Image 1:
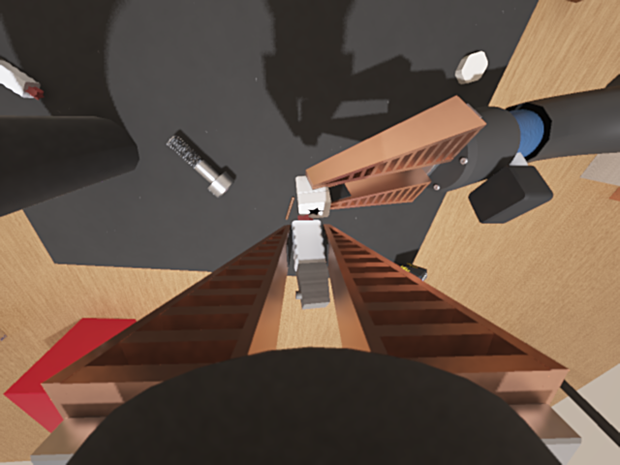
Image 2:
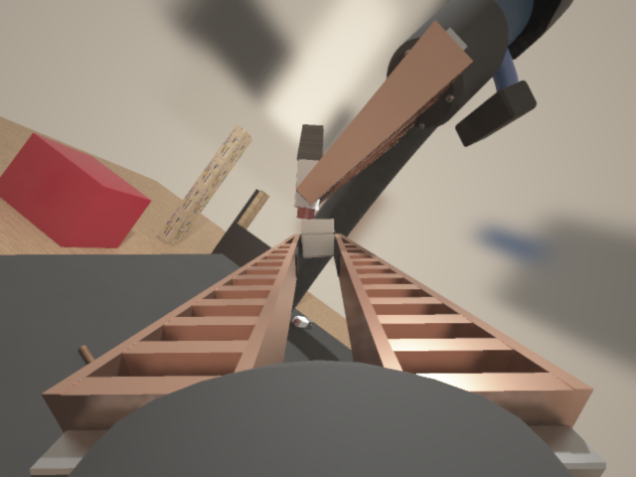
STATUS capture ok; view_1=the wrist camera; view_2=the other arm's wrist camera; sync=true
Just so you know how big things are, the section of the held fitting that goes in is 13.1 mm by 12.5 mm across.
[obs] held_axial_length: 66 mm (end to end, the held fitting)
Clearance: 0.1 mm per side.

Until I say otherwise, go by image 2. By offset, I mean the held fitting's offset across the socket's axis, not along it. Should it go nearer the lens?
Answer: Yes

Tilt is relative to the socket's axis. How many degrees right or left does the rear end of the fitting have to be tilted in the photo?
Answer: 7° left.

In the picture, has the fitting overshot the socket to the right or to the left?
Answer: It has overshot to the left.

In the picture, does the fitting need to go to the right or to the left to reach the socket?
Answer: It needs to go to the right.
